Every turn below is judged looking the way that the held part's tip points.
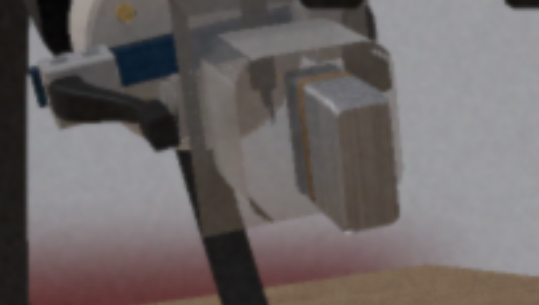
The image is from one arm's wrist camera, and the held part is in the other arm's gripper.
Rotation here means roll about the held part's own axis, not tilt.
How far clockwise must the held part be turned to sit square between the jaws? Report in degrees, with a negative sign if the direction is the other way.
5
